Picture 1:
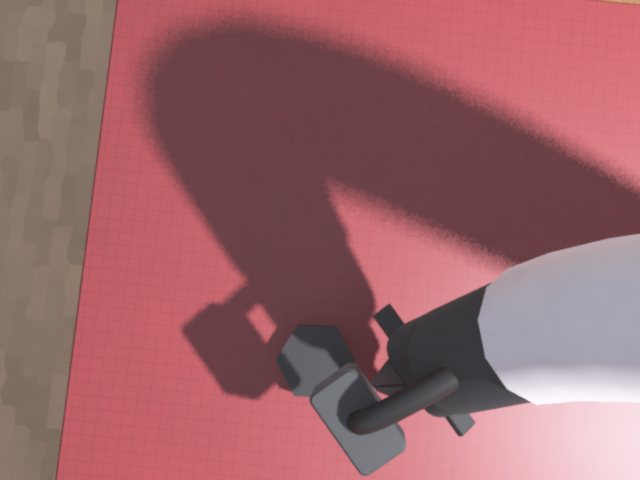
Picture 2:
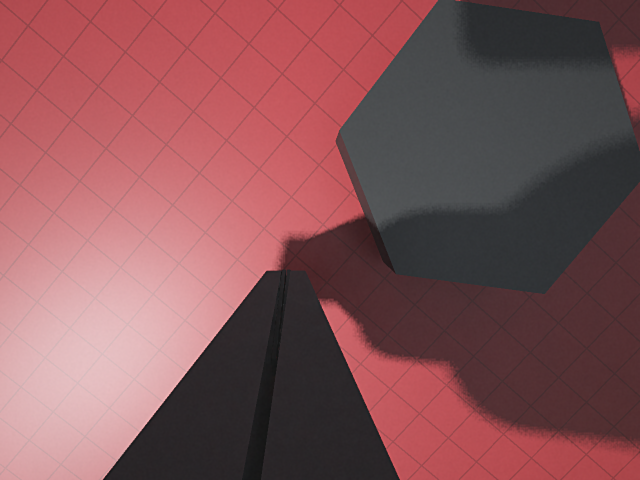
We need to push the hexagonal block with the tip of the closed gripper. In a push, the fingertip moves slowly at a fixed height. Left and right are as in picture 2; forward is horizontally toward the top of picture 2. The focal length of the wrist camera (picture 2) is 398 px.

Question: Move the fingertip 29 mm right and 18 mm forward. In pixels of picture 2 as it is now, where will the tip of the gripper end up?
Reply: (430, 189)

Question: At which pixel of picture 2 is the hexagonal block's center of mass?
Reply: (478, 156)

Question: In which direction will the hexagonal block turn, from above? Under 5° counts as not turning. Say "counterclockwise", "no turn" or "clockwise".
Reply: no turn

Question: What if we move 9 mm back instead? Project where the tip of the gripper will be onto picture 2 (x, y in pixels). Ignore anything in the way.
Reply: (287, 321)
